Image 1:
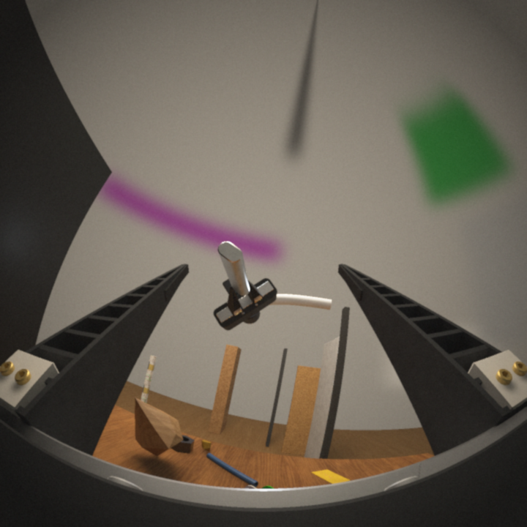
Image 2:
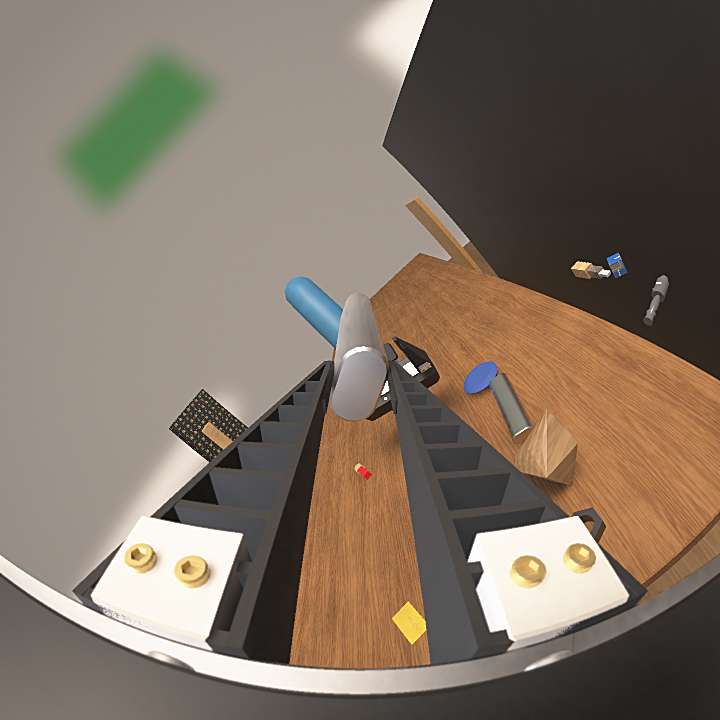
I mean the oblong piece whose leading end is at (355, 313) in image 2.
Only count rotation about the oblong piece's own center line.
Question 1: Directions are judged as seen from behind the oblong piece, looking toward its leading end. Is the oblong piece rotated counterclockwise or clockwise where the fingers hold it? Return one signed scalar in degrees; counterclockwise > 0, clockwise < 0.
-18
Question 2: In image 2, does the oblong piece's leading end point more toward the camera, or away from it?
Away
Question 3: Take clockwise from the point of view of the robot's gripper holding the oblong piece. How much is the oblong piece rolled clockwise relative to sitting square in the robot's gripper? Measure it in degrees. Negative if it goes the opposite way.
18
